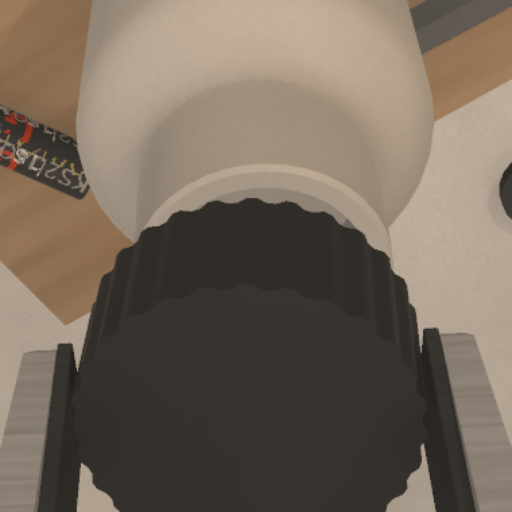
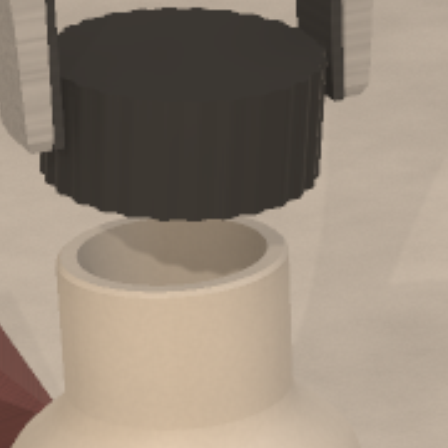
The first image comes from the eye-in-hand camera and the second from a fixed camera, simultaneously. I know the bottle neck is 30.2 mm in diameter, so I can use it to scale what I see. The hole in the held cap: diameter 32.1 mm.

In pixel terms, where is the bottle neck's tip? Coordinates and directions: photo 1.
x=263, y=277

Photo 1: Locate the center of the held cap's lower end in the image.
x=253, y=339

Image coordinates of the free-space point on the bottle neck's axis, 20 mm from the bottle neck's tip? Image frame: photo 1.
x=270, y=395

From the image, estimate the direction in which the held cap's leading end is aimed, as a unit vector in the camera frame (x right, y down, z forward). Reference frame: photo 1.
[0.05, -0.61, 0.79]

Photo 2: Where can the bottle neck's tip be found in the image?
x=171, y=250

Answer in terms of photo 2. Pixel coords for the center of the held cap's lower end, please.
x=178, y=167

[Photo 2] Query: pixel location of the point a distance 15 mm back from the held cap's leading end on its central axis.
x=183, y=55

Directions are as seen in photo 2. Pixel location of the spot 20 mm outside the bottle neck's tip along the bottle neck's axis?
x=163, y=102

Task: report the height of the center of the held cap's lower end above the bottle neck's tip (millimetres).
11.1 mm

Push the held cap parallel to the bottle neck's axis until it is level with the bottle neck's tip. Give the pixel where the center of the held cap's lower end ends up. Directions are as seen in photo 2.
x=182, y=248

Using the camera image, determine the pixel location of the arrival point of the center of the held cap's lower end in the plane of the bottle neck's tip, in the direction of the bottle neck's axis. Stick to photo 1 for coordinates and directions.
x=250, y=276

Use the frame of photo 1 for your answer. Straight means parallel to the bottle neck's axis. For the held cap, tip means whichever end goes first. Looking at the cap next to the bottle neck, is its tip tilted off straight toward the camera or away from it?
Its tip is tilted off away from the camera.

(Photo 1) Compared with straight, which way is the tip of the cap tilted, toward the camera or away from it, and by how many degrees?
Away from the camera, 4°

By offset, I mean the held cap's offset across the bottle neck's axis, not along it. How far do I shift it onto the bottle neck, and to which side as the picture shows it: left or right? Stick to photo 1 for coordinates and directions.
1.5 mm to the right

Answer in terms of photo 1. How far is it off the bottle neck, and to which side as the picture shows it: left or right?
1.5 mm to the left

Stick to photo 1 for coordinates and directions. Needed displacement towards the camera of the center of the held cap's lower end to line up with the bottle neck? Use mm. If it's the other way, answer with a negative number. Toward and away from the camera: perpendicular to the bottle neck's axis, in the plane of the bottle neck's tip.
-0.2

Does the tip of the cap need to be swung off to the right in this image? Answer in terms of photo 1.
No.

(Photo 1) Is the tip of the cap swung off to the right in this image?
Yes.

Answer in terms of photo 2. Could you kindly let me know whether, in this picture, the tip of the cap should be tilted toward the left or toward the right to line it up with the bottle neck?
The tip should be tilted toward the right.
